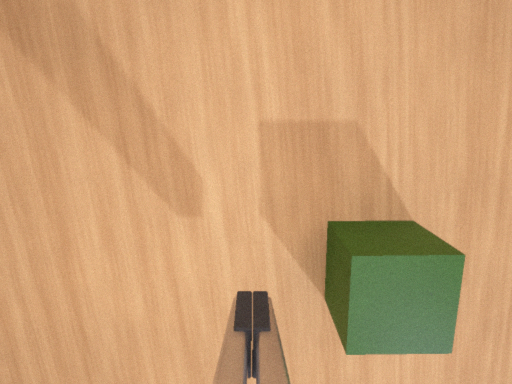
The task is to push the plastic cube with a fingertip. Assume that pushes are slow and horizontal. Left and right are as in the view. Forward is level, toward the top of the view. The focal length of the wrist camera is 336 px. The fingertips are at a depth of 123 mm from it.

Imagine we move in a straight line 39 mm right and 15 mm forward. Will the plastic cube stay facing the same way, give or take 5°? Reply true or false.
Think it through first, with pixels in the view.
The push goes from [252, 312] to [360, 275].
In the view, it goes mostly right.
The center of mass is at [383, 280]. Projected to the push's height, it's at [396, 297].
The push's line passes above the center of mass.
Pushing right, above the center of mass, turns it clockwise.
Answer: false

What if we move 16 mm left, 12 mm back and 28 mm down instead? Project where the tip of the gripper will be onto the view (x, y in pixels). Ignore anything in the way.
[216, 300]

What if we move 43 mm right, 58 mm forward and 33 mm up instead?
[434, 170]

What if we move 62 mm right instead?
[419, 311]
